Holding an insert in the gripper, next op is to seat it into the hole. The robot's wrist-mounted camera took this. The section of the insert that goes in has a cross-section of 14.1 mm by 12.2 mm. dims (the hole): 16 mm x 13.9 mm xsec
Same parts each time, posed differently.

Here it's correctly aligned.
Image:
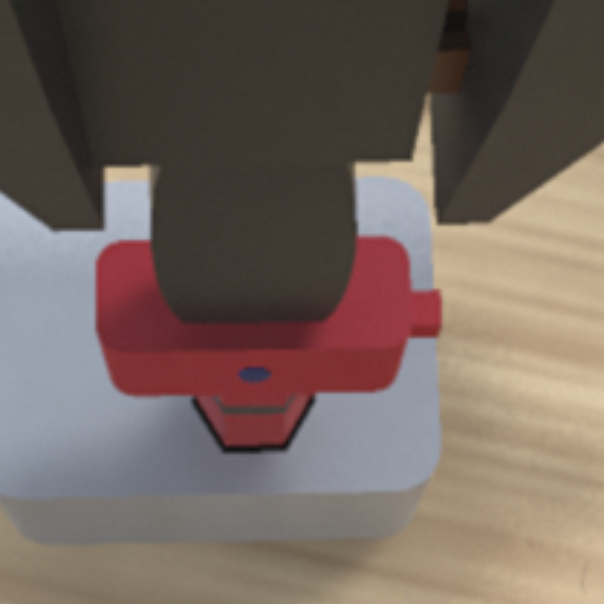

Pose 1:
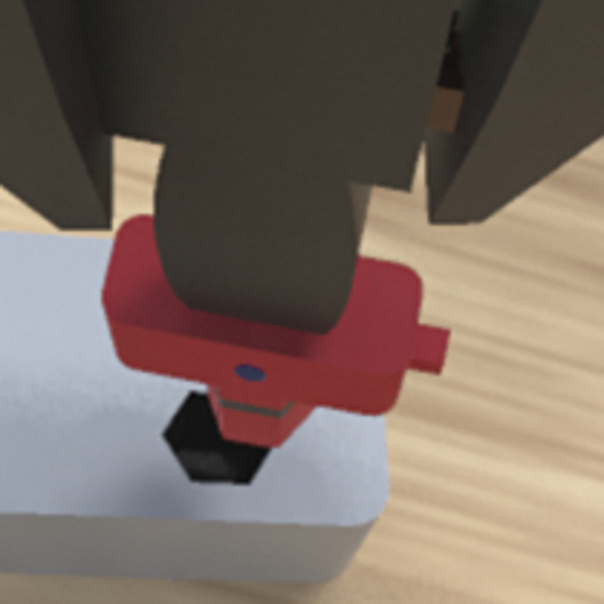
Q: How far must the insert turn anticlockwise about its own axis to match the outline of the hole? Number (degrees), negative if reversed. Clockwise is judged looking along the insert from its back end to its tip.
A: 13
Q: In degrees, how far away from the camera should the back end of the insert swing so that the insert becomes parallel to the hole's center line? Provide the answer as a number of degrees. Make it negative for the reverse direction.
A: 10
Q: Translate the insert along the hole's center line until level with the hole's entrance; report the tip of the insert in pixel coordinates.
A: [246, 445]
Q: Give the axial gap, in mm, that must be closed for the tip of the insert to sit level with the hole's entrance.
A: 12 mm

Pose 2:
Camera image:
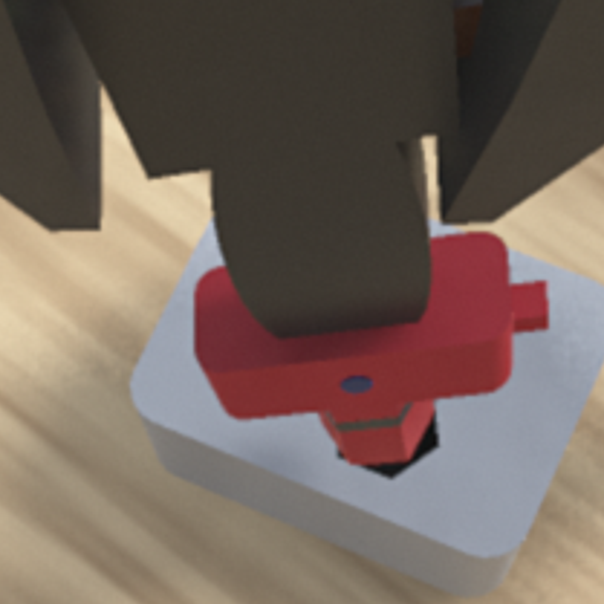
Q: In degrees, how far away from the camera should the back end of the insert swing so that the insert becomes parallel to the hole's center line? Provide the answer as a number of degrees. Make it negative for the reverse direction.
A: -2
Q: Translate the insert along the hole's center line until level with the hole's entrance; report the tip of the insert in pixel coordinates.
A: [375, 456]
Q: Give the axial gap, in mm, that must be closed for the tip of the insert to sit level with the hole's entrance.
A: 12 mm

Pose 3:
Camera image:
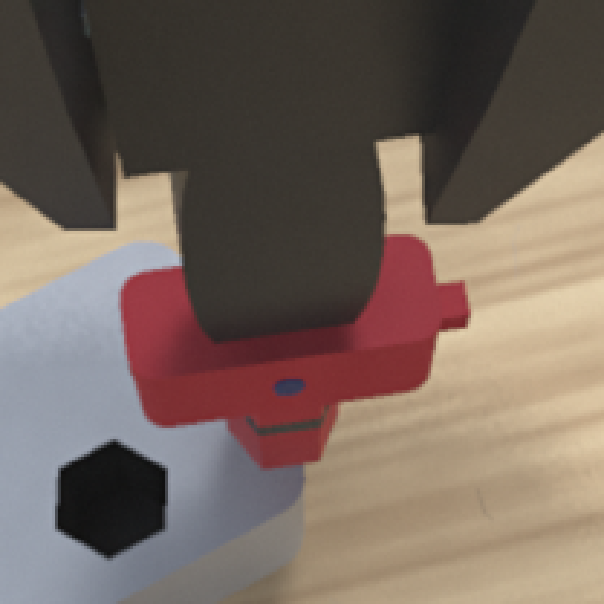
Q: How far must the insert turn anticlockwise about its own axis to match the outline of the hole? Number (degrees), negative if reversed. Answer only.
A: 21
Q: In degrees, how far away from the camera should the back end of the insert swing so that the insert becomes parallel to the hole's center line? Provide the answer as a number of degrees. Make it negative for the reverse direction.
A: -1
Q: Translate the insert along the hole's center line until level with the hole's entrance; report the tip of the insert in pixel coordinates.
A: [283, 424]
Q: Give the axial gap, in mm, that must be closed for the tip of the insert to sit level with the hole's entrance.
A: 0 mm

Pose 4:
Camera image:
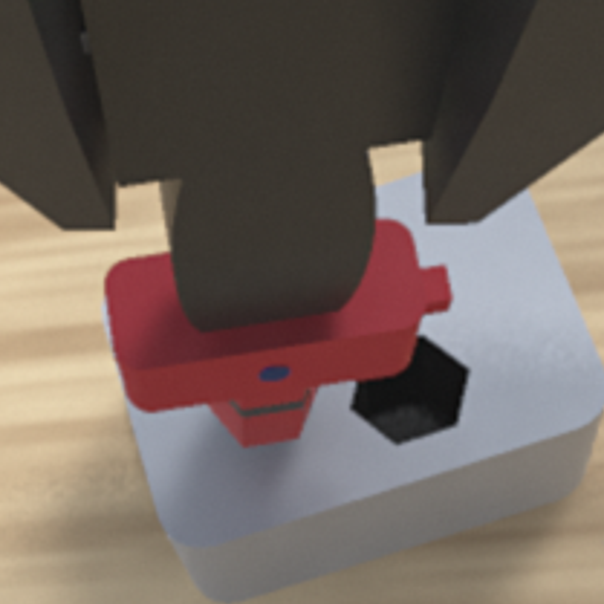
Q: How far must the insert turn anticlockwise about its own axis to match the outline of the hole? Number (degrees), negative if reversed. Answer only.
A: 7
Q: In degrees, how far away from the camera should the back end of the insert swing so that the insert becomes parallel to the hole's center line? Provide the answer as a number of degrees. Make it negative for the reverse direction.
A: 7
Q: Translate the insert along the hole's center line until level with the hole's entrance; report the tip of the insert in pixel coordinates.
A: [266, 411]
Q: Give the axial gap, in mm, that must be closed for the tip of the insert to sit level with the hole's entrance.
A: 3 mm

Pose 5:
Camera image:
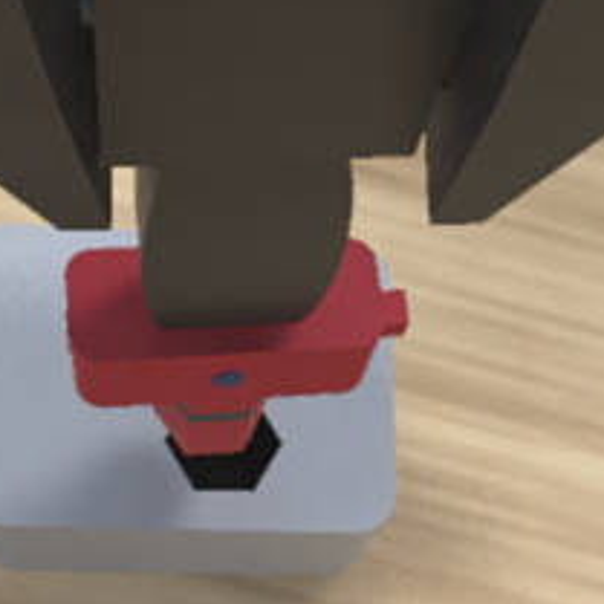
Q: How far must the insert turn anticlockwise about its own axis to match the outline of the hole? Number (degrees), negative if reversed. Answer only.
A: -6
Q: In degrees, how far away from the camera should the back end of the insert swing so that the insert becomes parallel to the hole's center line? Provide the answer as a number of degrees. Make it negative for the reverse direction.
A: 0
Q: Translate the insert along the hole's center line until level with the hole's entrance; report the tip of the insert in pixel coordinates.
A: [204, 437]
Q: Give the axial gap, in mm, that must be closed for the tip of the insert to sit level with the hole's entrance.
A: 9 mm

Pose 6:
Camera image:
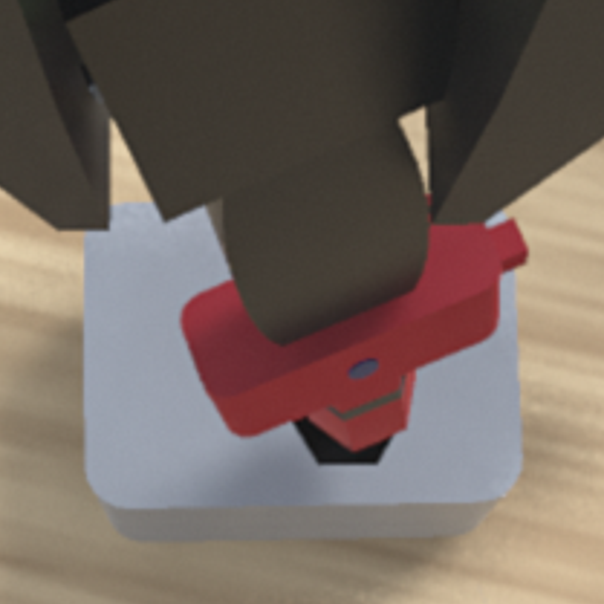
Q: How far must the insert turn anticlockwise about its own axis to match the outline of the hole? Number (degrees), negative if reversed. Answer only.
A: -19
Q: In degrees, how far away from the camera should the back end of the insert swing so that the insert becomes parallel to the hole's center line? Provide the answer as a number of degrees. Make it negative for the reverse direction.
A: -1
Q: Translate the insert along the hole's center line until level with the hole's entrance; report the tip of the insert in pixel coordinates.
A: [356, 425]
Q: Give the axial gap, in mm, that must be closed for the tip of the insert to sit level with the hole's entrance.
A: 10 mm
